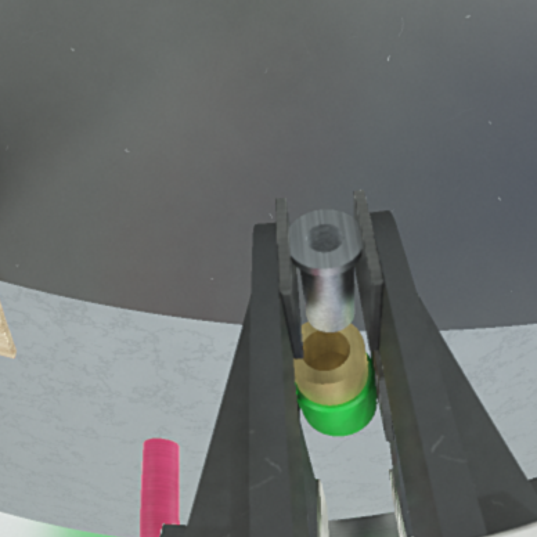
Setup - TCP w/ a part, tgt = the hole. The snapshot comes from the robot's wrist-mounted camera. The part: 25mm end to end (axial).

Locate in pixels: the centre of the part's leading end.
(330, 311)

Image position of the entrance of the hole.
(325, 349)

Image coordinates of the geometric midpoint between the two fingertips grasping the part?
(322, 235)

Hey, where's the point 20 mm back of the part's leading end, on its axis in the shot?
(326, 254)

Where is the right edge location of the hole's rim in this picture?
(349, 344)

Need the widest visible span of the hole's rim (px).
50 px

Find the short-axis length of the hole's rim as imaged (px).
41 px

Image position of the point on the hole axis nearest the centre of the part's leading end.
(320, 331)

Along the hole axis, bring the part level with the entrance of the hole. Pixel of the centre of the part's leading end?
(334, 330)

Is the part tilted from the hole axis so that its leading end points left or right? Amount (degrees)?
left, 4°

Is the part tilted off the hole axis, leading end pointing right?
no

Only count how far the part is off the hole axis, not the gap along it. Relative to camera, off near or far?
Far

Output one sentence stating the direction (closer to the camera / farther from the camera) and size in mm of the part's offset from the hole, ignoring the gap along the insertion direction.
The part is 4 mm farther from the camera.

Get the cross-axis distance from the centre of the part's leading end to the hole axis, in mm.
5 mm
